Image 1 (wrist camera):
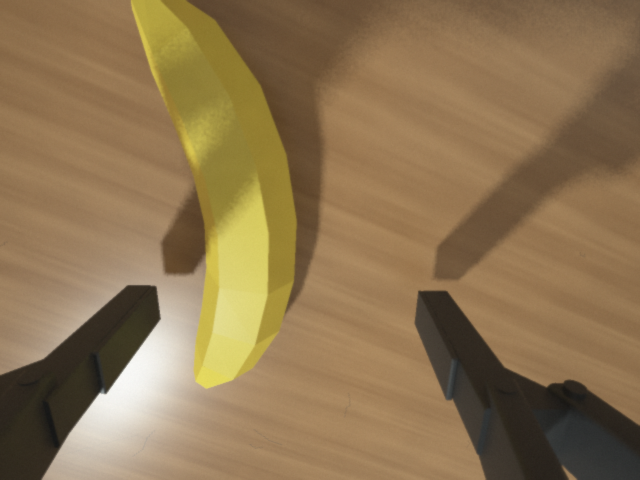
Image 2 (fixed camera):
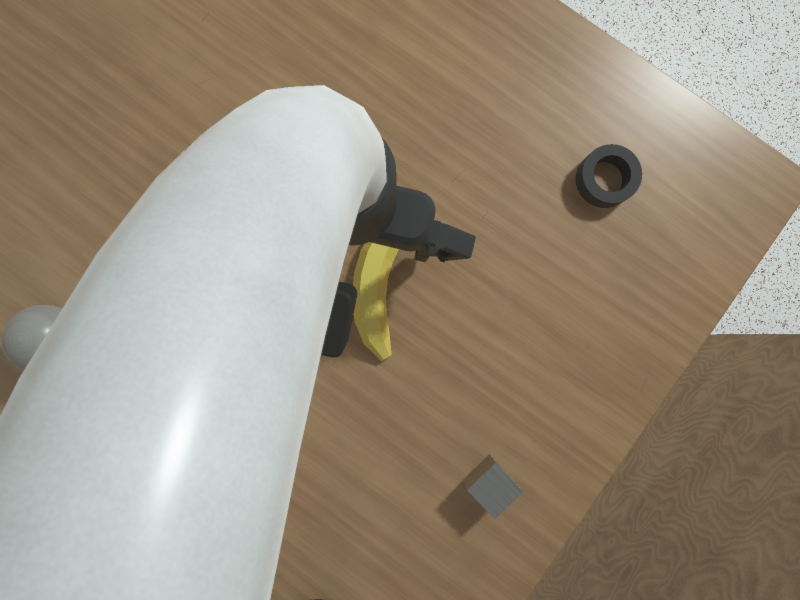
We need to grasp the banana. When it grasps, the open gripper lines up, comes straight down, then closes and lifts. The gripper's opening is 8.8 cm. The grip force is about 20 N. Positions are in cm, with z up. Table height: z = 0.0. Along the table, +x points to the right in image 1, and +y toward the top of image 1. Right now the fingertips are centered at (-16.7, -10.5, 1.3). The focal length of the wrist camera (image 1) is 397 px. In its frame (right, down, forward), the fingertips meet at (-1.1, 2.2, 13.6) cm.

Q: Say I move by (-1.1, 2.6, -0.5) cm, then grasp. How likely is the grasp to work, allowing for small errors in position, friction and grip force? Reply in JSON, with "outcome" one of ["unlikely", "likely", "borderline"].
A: {"outcome": "likely"}

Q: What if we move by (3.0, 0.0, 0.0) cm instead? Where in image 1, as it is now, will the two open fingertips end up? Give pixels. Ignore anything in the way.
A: (246, 302) and (503, 307)

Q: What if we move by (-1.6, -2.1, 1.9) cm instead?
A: (93, 390) and (371, 395)
